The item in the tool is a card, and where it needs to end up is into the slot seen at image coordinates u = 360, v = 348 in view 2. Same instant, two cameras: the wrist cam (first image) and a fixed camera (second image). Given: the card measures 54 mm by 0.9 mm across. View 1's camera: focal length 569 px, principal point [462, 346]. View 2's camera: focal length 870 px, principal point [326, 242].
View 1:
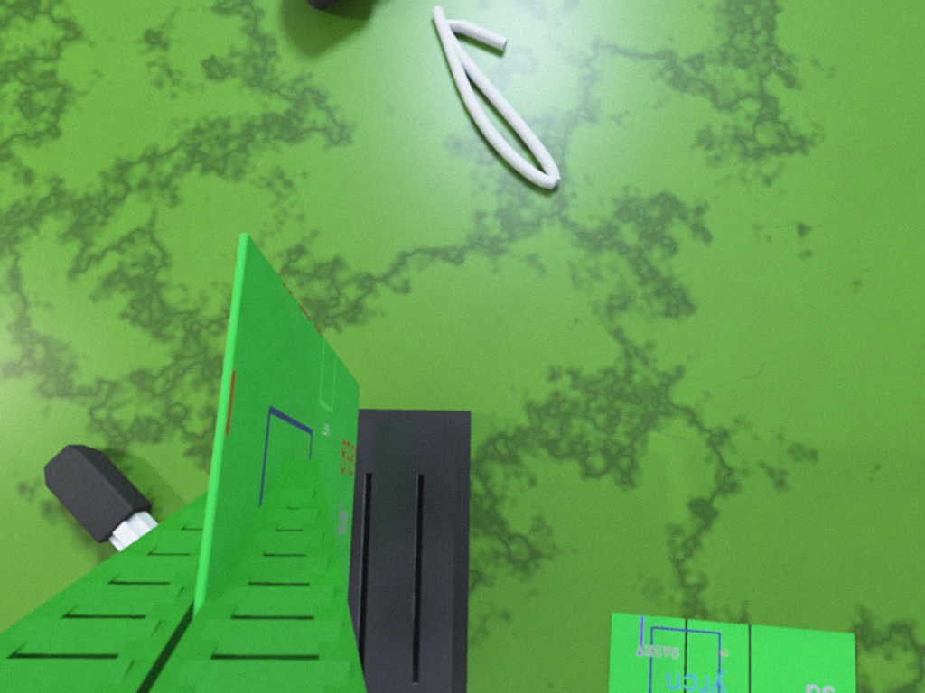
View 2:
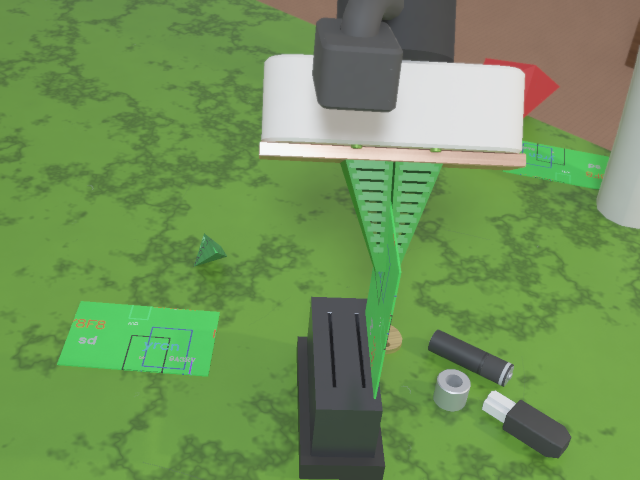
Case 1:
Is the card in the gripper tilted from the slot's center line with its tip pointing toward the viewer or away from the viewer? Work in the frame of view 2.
Away

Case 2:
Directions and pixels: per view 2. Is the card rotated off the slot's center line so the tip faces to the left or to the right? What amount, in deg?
Left, 1 deg

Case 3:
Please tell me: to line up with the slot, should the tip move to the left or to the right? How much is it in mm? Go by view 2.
Left, 5 mm

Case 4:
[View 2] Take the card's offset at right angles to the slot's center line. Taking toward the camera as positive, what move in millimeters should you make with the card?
-23 mm

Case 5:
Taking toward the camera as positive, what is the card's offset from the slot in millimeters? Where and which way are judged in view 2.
23 mm
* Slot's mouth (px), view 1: [364, 575]
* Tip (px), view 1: [351, 492]
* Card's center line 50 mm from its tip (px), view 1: [301, 485]
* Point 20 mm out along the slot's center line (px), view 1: [351, 594]
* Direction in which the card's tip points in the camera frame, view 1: [-0.02, 0.27, 0.96]
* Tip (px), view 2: [370, 353]
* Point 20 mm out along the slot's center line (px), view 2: [364, 320]
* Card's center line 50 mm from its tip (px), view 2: [383, 284]
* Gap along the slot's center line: 21 mm
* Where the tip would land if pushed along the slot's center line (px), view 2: [365, 382]
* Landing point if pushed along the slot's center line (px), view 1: [364, 485]

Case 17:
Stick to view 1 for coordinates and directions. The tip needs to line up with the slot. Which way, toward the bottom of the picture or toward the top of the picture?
Down
